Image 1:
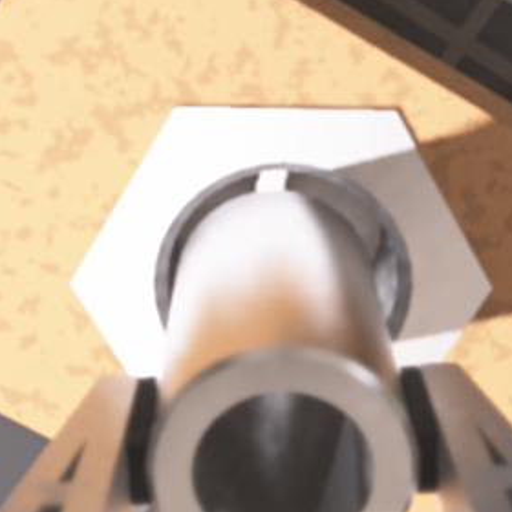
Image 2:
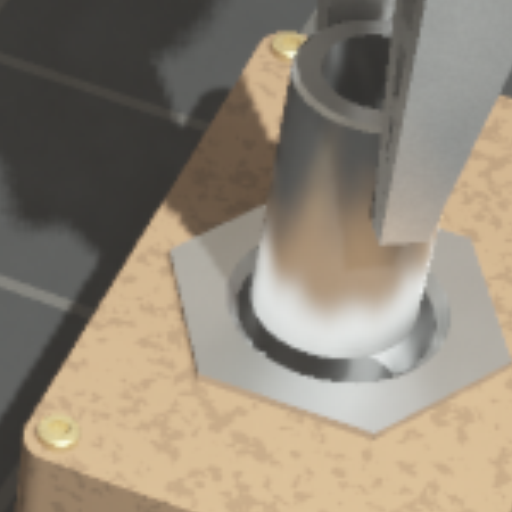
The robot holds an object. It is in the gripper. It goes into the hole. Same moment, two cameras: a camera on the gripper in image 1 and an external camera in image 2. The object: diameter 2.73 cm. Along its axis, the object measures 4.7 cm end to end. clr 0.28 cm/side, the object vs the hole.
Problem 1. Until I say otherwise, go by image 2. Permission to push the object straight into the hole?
Yes. It's lined up and straight, so guide it straight in.
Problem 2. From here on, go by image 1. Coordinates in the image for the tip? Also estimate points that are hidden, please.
(275, 283)
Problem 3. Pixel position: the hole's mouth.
(282, 285)
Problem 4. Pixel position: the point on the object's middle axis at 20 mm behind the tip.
(277, 349)
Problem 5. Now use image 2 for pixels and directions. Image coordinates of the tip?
(334, 300)
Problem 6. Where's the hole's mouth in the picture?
(338, 304)
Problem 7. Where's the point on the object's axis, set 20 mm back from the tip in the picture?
(353, 207)
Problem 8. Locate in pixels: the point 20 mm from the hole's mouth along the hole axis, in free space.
(358, 212)
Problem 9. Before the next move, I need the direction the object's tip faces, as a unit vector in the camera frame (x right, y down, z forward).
[-0.02, 0.65, 0.76]
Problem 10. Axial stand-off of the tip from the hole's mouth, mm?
1.9 mm
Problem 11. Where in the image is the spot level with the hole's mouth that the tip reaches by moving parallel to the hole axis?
(332, 309)
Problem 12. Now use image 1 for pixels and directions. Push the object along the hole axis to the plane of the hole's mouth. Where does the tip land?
(274, 277)
